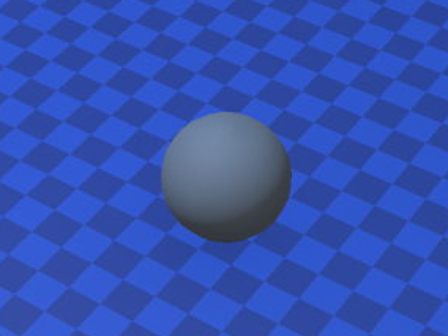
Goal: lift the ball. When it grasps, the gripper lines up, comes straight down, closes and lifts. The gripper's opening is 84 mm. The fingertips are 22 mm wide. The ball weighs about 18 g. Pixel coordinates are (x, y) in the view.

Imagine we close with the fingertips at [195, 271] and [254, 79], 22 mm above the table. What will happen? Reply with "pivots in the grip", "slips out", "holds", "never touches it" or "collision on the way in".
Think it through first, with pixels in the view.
Way in: clear.
The fingers overlap it by 17 mm from their tips.
Width at the pads: 37 mm
Once gripped, the pads press on it about 10° from head-on.
Weight: about 18 g
Center of mass: [225, 177], 1 mm horizontally from the middle of where it's gripped
The pads can hold that.
Answer: holds
